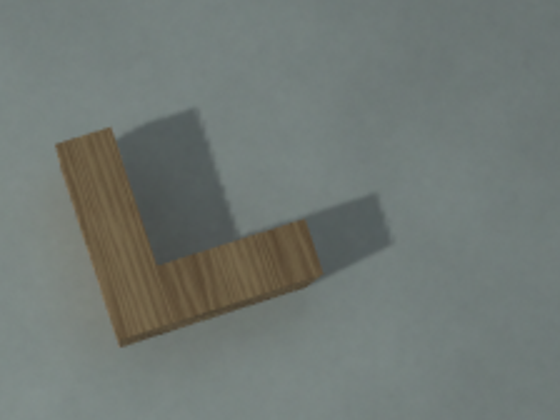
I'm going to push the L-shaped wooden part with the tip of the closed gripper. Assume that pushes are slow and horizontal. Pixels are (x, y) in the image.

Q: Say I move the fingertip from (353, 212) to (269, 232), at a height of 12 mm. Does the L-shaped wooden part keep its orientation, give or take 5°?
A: Yes.
